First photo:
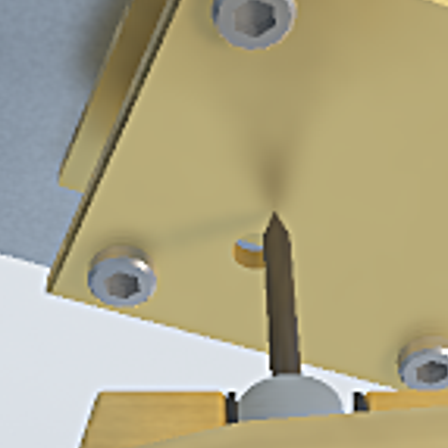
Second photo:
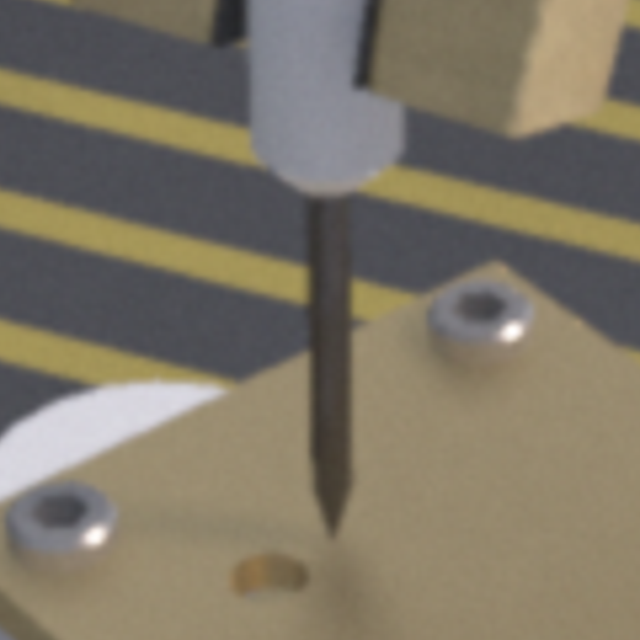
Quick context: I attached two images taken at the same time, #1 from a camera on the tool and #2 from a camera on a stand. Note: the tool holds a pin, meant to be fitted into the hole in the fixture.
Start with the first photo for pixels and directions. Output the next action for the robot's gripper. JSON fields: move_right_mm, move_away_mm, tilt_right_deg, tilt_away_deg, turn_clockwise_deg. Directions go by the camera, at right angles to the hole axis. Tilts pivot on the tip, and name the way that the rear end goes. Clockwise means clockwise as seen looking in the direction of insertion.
{"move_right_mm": -1.7, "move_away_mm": 4.3, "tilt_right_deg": 0, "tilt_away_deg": 5, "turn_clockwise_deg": 0}
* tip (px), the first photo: (274, 213)
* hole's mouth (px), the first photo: (256, 251)
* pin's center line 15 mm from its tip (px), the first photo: (282, 328)
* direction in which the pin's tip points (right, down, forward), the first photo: [0.01, -0.67, 0.74]
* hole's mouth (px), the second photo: (268, 577)
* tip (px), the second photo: (333, 537)
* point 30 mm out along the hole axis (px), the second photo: (230, 110)
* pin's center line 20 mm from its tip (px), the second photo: (328, 219)
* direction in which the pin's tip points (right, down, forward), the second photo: [-0.03, 0.81, 0.58]
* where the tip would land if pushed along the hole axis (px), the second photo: (333, 539)
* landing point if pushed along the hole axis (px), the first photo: (274, 212)
